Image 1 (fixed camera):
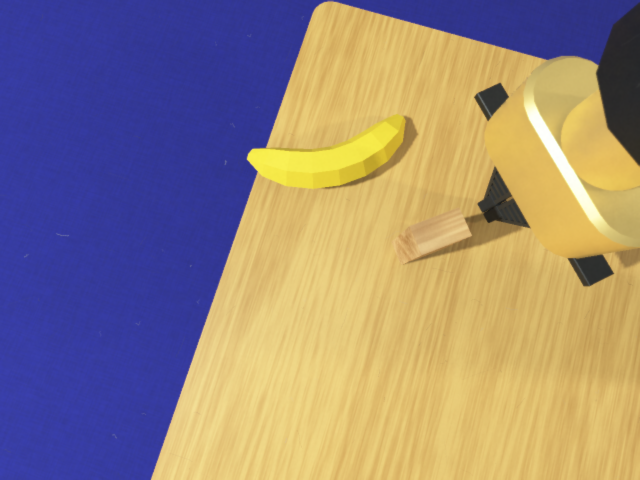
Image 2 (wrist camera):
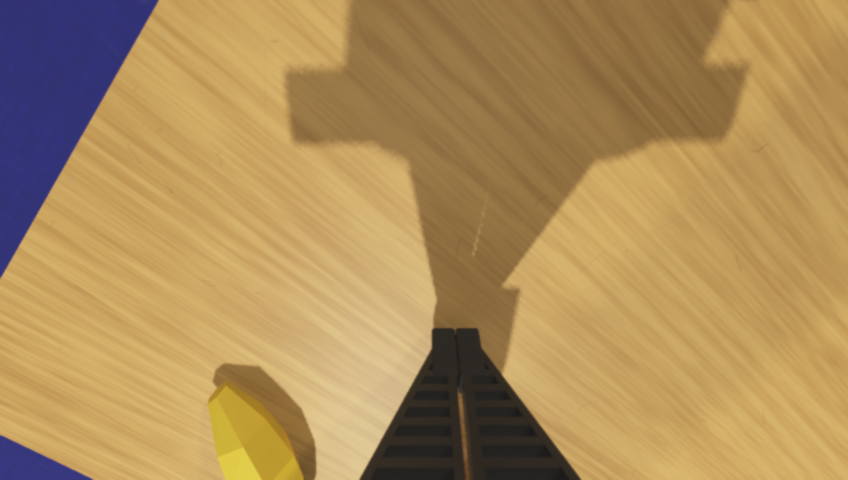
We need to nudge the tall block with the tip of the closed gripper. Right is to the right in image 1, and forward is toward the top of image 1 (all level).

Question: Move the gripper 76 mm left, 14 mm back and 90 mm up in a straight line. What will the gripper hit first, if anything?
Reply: The tall block
